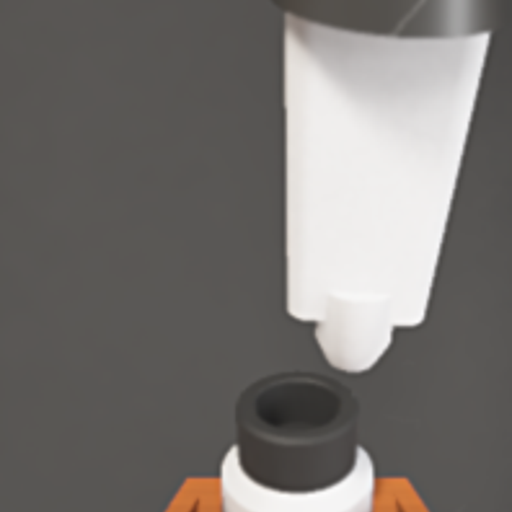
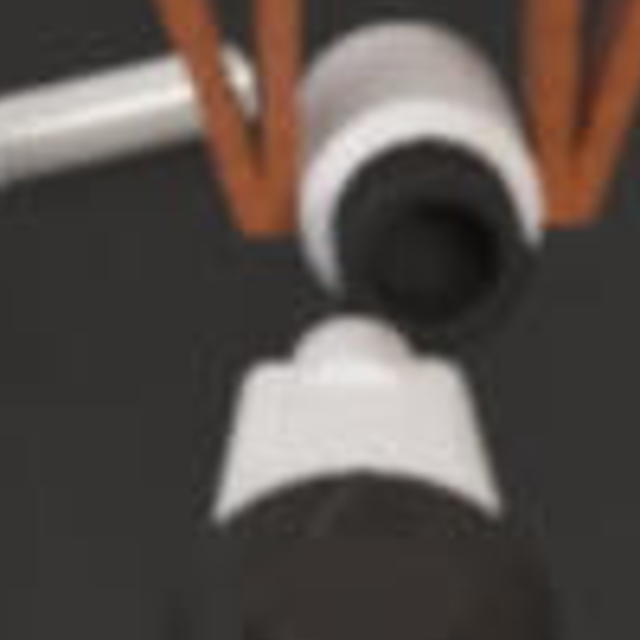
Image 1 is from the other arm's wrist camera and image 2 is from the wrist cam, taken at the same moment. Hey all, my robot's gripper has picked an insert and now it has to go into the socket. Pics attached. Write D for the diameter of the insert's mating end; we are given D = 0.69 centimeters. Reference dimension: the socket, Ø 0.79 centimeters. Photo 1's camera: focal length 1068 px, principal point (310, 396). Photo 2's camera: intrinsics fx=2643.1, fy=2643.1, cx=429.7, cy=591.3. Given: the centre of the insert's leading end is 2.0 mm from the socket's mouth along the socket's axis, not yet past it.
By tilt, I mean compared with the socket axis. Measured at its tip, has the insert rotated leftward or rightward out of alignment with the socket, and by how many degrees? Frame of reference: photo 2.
Rightward, 3°
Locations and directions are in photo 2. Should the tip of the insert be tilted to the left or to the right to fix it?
The tip should be tilted to the left.
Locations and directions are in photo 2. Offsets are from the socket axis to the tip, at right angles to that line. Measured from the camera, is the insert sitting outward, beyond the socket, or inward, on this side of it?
Outward
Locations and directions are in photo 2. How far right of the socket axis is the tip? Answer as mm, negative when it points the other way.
-6
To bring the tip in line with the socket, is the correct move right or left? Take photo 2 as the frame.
Right
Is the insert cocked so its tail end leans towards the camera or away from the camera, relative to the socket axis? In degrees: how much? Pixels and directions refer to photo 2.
Towards, 1 degree
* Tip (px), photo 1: (350, 357)
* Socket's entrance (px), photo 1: (297, 403)
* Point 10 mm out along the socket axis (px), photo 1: (298, 308)
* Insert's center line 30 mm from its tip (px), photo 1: (386, 34)
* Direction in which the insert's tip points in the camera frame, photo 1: [-0.07, 0.82, 0.57]
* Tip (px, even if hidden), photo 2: (352, 356)
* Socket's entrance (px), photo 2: (434, 265)
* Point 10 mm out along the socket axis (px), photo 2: (453, 336)
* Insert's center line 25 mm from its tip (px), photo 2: (359, 567)
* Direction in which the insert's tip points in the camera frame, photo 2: [-0.04, -0.49, 0.87]
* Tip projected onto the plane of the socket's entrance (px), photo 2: (350, 342)
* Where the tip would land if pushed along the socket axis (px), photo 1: (349, 375)
